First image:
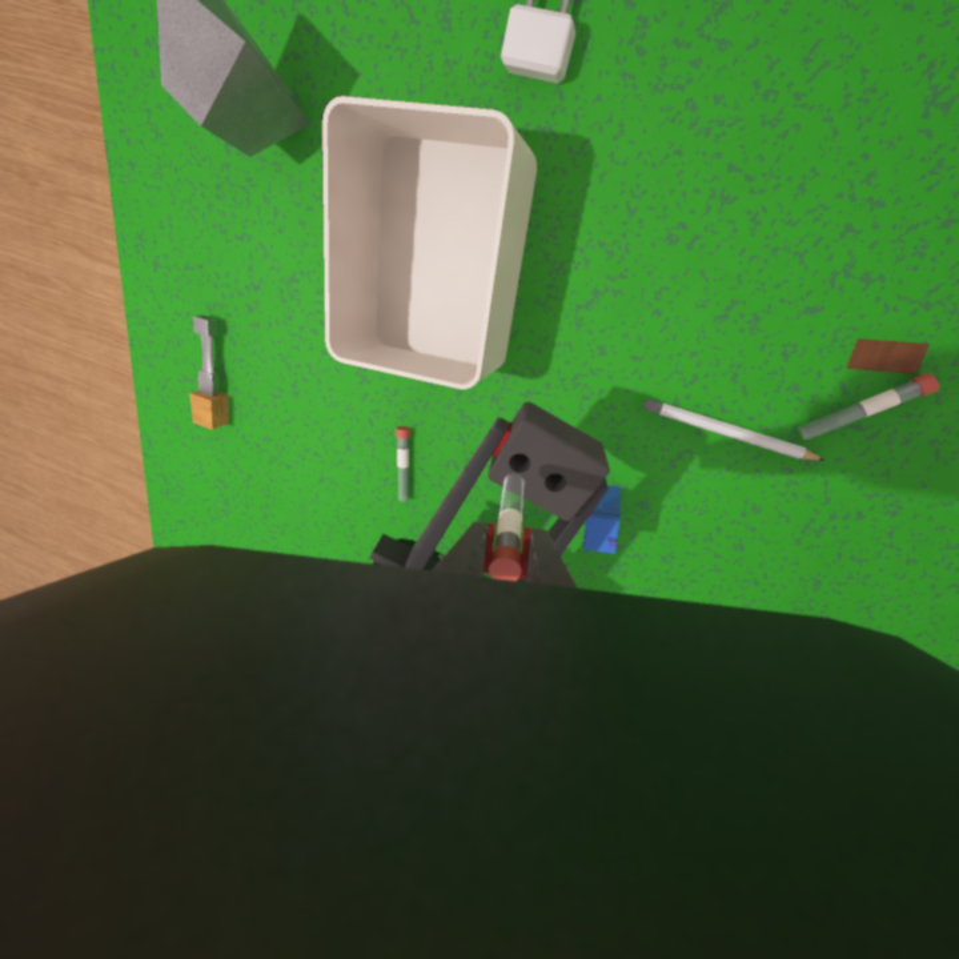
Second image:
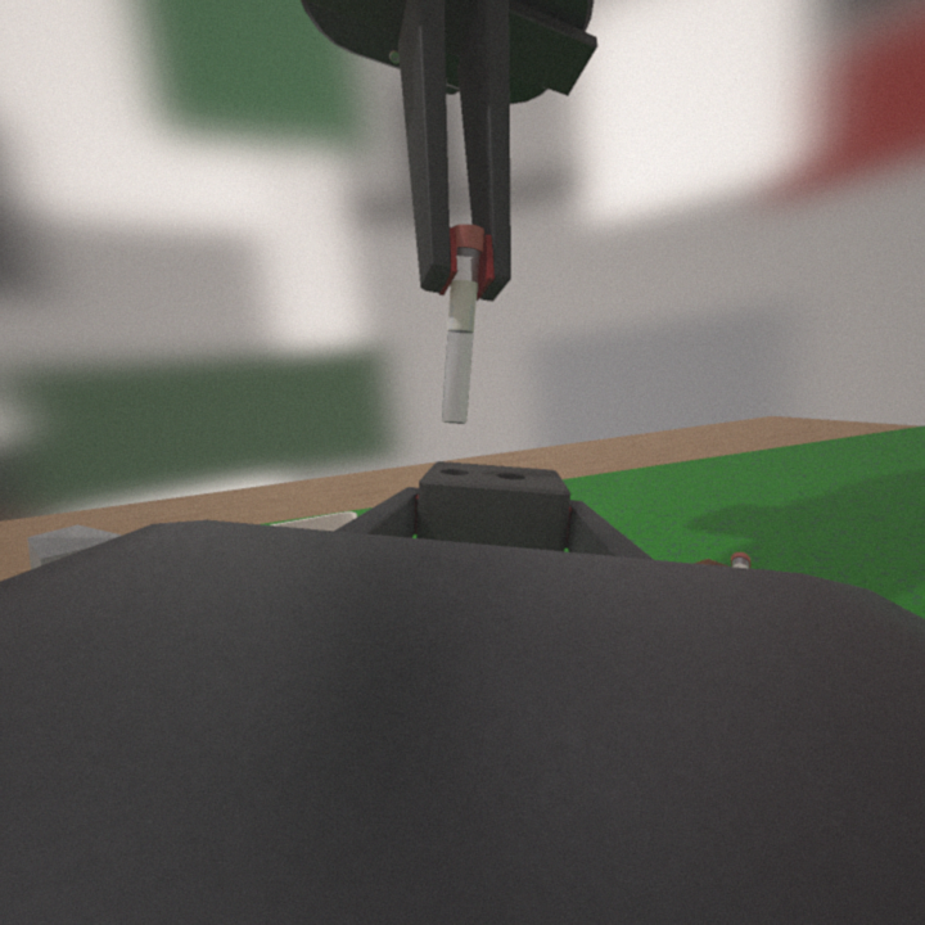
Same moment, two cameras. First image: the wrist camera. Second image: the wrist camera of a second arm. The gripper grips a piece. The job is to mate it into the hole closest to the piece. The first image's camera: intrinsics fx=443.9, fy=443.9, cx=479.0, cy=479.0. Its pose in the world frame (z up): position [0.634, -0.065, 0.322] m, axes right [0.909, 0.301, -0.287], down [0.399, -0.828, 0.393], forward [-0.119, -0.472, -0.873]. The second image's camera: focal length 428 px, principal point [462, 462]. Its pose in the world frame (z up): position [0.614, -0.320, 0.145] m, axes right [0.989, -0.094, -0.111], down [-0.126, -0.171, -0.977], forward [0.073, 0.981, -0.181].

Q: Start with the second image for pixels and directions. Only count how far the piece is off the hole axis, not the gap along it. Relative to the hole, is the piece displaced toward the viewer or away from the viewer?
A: Toward the viewer

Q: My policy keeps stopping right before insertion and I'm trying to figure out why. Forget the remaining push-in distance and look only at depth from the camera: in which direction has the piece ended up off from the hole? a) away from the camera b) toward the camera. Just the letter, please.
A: b

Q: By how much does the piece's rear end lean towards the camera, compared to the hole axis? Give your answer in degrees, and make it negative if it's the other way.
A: -0.4

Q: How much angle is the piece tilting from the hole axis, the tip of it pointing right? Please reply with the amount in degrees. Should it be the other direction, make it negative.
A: -0.9

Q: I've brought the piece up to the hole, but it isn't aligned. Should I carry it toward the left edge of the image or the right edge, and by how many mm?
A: The right edge, 1.2 mm

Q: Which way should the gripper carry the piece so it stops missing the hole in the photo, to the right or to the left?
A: It should carry it to the right.

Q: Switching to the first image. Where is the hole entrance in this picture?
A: [519, 463]

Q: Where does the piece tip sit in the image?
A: [514, 481]

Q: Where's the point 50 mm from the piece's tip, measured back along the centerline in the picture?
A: [507, 543]

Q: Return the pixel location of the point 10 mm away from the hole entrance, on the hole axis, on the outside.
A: [518, 472]

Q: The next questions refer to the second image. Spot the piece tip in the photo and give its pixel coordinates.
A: [454, 422]

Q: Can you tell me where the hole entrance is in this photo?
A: [454, 472]

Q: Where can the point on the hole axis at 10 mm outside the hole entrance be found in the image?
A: [456, 446]

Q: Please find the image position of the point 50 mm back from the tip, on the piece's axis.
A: [464, 279]

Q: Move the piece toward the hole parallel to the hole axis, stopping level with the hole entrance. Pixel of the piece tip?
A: [451, 472]

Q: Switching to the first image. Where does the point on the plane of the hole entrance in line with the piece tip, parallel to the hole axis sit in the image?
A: [516, 464]

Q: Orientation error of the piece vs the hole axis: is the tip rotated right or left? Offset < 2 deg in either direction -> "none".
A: none

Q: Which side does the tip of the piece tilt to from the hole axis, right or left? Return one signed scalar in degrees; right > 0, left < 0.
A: -0.9
